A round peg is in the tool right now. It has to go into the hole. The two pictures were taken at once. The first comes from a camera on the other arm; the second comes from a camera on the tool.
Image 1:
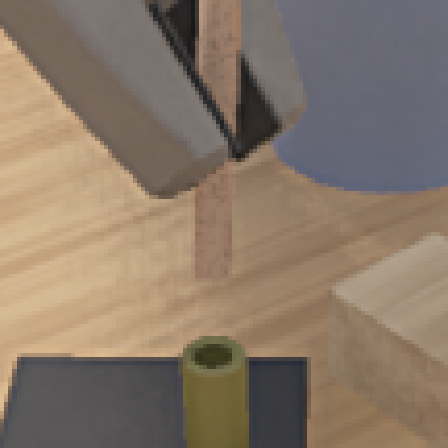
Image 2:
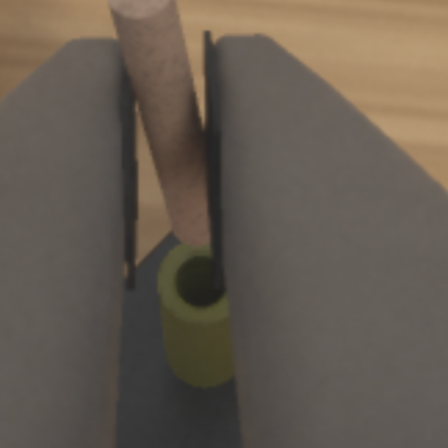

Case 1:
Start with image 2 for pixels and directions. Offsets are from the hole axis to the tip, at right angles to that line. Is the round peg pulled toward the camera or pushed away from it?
pushed
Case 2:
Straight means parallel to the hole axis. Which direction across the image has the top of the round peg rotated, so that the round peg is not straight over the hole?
Left
